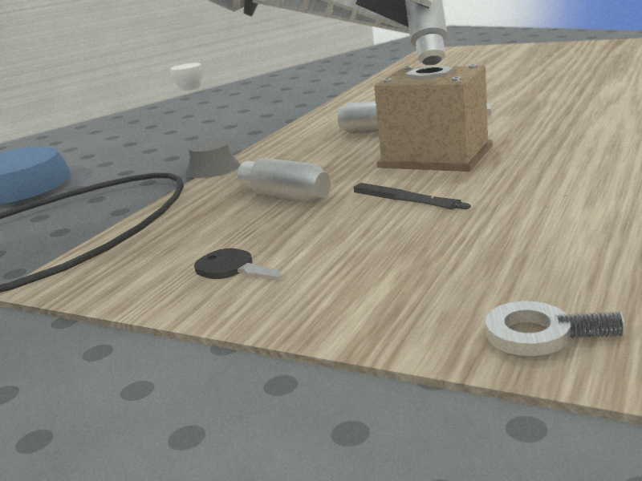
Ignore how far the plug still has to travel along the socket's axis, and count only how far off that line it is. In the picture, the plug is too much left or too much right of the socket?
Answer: Too much right
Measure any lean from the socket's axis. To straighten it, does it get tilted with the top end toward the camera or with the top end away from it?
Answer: Top toward
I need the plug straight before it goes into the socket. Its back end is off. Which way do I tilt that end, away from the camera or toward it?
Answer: Toward the camera.
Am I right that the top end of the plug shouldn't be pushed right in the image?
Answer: No
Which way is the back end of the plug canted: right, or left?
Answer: It's canted left.
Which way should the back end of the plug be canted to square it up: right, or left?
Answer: It should be canted right.
